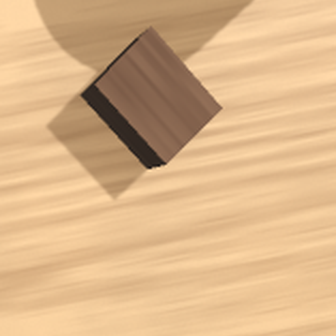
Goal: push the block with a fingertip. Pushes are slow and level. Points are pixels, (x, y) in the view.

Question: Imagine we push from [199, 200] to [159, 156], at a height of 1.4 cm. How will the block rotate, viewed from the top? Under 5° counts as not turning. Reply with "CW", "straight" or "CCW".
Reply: CW
